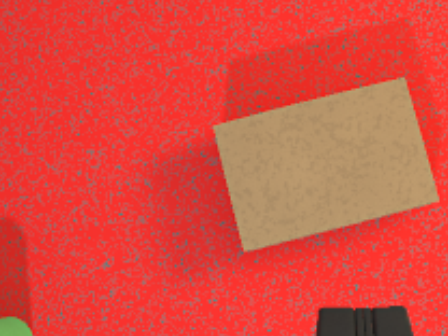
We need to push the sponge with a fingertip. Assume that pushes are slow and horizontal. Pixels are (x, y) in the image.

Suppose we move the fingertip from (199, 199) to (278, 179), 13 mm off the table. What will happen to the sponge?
It slides along with almost no turn.
